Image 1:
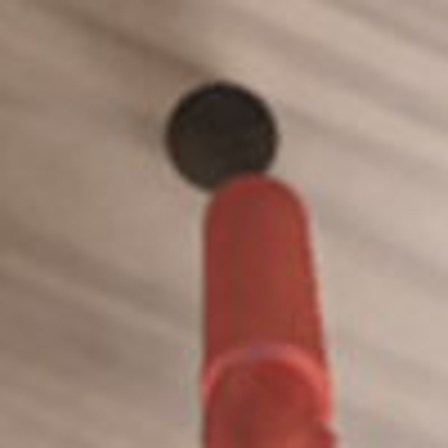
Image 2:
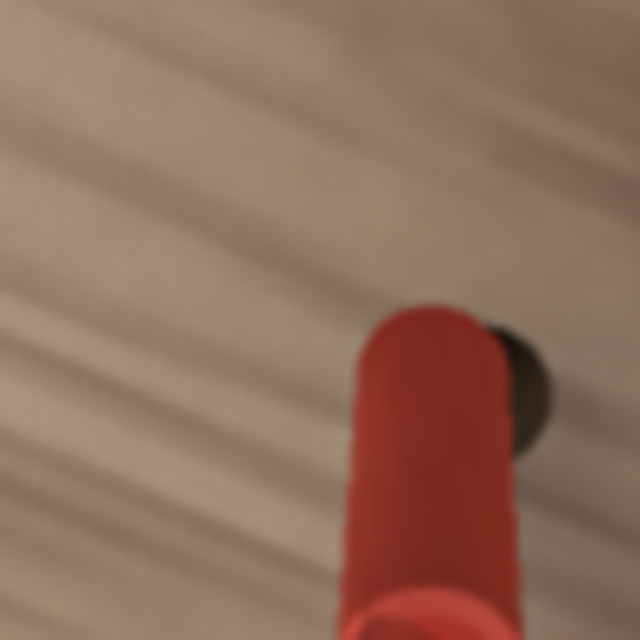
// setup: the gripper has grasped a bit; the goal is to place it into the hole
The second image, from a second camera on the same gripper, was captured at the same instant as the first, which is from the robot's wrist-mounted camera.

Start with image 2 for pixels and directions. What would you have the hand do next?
Shift the bit 2.4 mm right and 5.5 mm farther from the camera. Then slide it straight in.
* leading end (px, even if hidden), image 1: [255, 223]
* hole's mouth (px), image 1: [221, 138]
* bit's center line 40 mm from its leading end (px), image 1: [266, 398]
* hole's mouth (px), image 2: [473, 397]
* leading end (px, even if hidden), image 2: [431, 371]
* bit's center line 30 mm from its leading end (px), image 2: [430, 580]
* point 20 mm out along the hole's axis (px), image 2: [488, 533]
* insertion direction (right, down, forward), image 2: [-0.01, -0.25, 0.97]
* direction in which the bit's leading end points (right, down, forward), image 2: [0.02, -0.23, 0.97]
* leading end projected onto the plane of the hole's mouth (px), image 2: [427, 320]
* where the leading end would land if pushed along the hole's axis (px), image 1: [256, 196]
